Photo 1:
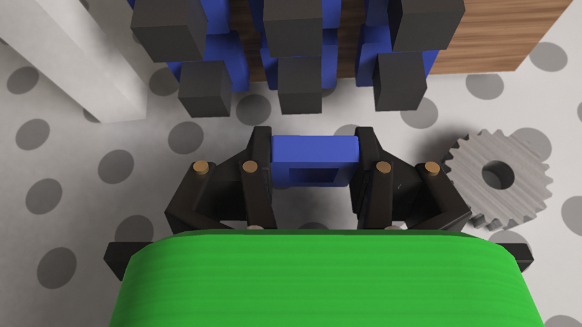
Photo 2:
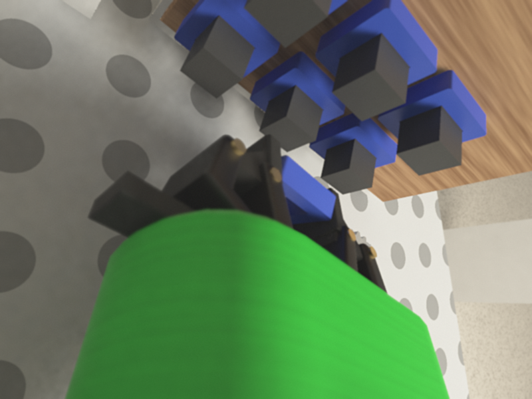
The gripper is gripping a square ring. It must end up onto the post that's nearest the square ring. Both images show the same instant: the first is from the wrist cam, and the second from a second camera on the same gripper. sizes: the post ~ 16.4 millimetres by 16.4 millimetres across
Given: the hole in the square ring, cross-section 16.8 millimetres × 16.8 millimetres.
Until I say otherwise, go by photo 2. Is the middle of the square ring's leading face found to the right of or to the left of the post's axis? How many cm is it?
0.37 cm right
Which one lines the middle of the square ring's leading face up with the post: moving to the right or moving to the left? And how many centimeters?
0.37 cm left
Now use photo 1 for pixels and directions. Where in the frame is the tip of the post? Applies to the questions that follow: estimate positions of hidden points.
(300,104)
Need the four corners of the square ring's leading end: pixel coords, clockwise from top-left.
(270,134), (358,135), (345,164), (273,164)
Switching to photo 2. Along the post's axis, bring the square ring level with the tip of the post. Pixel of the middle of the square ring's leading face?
(295,140)
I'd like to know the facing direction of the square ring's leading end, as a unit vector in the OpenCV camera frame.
[0.28, -0.86, 0.42]
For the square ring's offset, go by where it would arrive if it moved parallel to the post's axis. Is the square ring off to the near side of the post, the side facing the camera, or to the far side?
far
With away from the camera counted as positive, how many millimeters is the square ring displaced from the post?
1.7 mm
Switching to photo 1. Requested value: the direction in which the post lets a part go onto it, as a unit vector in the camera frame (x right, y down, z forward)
[0.00, -0.93, 0.36]
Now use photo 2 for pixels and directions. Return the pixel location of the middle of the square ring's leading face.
(283,183)
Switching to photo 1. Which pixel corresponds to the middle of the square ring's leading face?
(312,151)
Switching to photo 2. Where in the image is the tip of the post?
(286,135)
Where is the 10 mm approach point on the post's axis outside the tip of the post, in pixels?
(280,156)
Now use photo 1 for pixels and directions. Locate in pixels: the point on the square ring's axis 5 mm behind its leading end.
(312,164)
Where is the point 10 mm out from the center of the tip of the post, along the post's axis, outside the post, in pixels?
(301,127)
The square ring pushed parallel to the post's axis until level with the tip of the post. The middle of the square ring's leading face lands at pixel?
(311,102)
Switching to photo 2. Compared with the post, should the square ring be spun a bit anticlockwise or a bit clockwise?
anticlockwise
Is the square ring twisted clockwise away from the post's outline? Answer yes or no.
Yes
